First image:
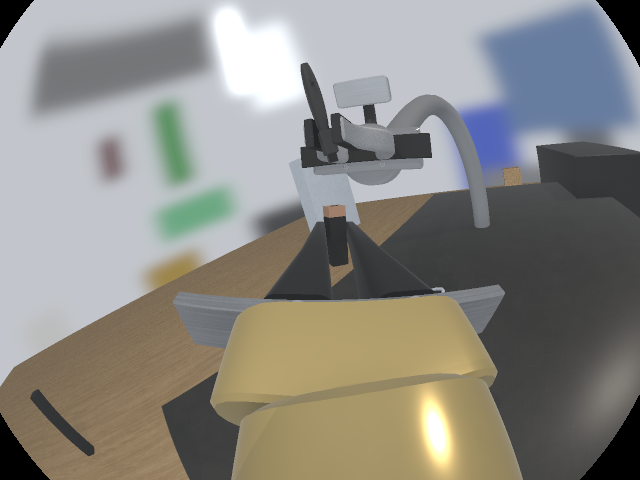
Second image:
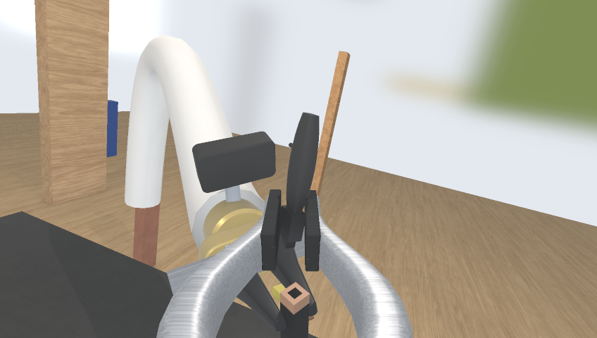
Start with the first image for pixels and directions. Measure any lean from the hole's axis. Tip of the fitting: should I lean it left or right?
Left.
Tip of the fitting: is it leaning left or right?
Right.
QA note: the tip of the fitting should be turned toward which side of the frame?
Left
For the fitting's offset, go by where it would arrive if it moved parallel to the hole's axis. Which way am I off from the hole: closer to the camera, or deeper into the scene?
Closer to the camera.
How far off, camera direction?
6 mm too close to the camera.
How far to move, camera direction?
6 mm away from the camera.
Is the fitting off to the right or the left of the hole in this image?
The right
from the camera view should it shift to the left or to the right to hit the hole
to the left
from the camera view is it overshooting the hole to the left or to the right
to the right
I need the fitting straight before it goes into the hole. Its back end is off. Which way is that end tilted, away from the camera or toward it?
Toward the camera.
